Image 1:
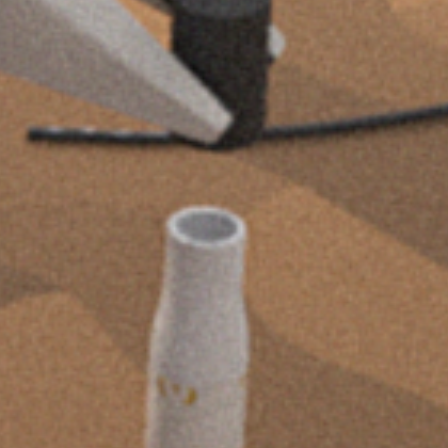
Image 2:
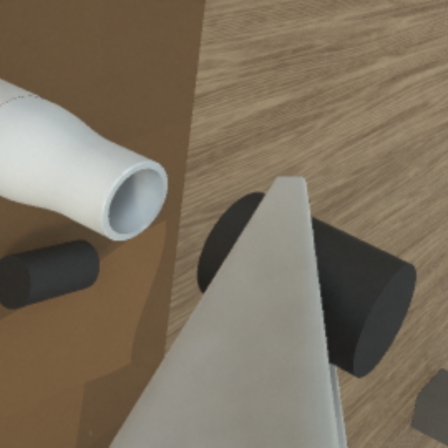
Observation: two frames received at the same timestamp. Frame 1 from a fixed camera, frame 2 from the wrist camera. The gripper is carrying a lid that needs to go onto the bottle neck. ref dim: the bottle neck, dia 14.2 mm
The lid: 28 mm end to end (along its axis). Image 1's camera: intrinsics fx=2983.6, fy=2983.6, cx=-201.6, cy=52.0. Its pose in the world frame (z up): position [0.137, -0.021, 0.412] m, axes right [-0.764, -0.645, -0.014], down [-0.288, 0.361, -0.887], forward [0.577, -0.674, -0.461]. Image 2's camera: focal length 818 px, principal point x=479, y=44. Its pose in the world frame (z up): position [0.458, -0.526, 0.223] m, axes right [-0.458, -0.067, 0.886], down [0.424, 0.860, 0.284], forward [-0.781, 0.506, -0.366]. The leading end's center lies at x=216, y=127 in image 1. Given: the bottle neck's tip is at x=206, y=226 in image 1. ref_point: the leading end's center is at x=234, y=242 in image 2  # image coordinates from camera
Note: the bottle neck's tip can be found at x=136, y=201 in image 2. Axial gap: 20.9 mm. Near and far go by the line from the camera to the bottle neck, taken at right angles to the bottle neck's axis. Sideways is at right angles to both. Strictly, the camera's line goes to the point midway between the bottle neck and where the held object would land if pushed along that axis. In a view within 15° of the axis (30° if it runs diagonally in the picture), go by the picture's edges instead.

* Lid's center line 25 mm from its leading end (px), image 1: x=221, y=8
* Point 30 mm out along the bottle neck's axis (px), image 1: x=214, y=83
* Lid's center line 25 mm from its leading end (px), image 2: x=367, y=310
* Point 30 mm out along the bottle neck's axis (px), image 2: x=277, y=269
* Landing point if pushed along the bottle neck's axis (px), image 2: x=139, y=197
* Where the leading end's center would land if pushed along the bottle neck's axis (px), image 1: x=210, y=226

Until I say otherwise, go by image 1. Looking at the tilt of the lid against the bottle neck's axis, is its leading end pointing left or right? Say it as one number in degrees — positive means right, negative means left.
1

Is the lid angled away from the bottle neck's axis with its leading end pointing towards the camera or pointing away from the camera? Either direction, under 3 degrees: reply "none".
Away

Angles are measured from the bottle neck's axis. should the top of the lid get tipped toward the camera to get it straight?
no

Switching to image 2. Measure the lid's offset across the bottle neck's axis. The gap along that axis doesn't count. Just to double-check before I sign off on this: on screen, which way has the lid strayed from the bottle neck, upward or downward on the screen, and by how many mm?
Upward, 0.8 mm

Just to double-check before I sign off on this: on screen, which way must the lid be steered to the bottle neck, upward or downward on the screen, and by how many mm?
Downward, 0.8 mm
